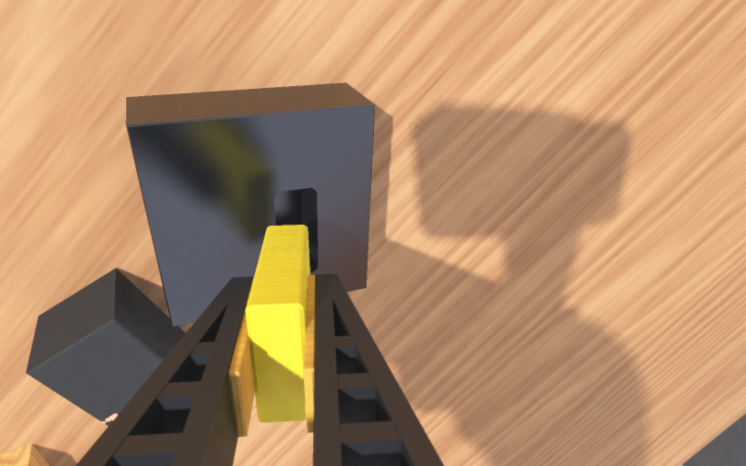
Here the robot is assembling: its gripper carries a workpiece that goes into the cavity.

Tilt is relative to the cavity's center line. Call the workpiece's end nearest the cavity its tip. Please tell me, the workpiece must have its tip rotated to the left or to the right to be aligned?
To the left.
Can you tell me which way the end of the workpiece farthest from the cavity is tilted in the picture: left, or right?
Left
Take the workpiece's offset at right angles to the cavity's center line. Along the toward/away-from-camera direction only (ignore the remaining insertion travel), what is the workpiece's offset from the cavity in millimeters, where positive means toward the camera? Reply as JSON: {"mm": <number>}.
{"mm": 2.1}
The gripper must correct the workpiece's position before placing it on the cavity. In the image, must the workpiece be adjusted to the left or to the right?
To the right
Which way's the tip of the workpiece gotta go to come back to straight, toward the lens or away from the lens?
Toward
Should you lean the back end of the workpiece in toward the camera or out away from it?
away
